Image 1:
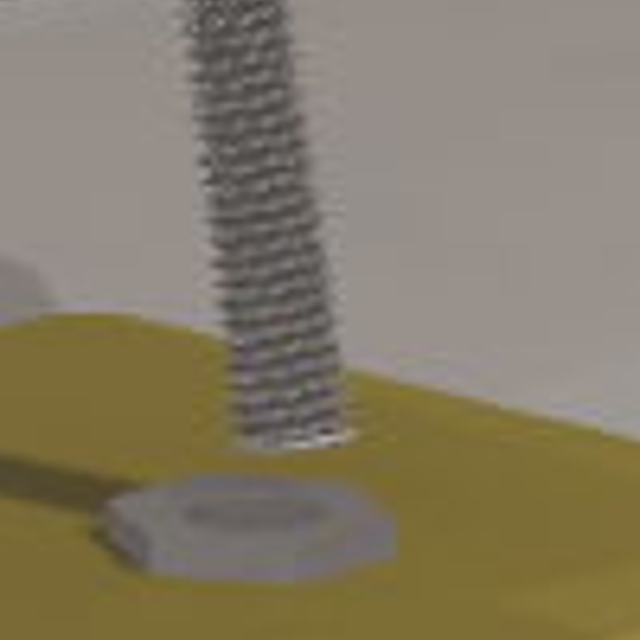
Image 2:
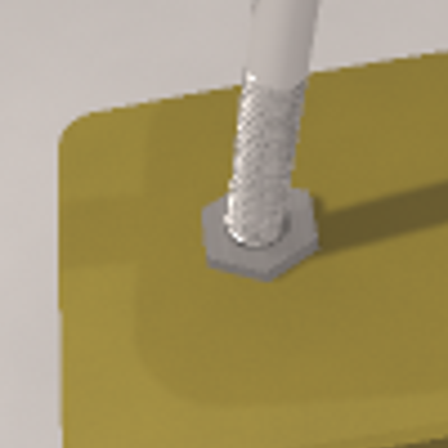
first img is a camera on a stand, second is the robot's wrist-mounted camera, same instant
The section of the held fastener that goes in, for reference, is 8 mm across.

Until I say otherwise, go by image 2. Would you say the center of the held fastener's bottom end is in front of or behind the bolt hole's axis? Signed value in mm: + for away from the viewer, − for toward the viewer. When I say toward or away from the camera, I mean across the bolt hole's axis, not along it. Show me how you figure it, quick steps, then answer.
Image 2: lower end at (254, 225), bolt hole at (258, 223)
Image 1: lower end at (296, 445), bolt hole at (252, 510)
Let g be the gap along the axis, d the offset away from image 2's camera, and s the offset to the right in image 2
s ≈ -0.6 mm
In image 2 it looks -0.2 mm out along the axis: 0.68 g + 0.74 d = -0.2
In image 1 it looks 4.1 mm out along the axis: 0.96 g - 0.21 d + 0.17 s = 4.1
Solving: g = 3.6 mm, d = -3.6 mm
Answer: -3.6

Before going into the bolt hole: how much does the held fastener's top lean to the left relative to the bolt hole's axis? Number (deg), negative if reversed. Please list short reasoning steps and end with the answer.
Lower end at (254, 225)
30 mm back along its center line: (277, 60)
If it were straight, that would be at (221, 62)
The difference has a component of 55.7 px to the right
At about 8.29 px/mm, that's 55.7 / 8.29 = 6.7 mm
Its top leans asin(6.7 / 30) = 13° that way, so its lower end points to the left
Answer: -13
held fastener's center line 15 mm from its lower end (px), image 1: (263, 205)
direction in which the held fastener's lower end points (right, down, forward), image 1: [0.13, 0.98, 0.13]
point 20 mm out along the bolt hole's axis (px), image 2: (238, 122)
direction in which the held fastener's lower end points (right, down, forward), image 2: [-0.11, 0.60, 0.79]
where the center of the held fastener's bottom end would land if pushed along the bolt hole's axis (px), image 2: (258, 242)
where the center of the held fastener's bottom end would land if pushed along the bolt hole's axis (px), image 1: (295, 501)

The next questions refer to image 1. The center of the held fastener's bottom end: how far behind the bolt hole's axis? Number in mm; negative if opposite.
+2.3

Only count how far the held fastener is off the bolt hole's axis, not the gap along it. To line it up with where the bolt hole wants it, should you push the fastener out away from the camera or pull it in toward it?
Pull in
